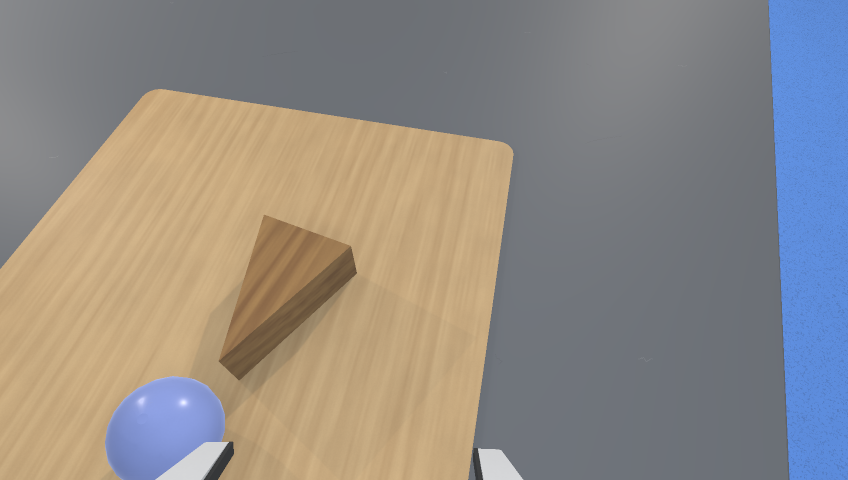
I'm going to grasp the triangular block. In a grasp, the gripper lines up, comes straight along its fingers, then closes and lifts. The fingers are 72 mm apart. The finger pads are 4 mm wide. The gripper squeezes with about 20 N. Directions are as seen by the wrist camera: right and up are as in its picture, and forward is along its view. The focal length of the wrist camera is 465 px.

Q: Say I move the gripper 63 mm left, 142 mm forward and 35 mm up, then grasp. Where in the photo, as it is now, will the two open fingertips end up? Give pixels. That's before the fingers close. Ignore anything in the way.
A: [225, 285] and [343, 287]

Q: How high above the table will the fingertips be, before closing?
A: 21 mm

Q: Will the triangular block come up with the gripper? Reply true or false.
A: true
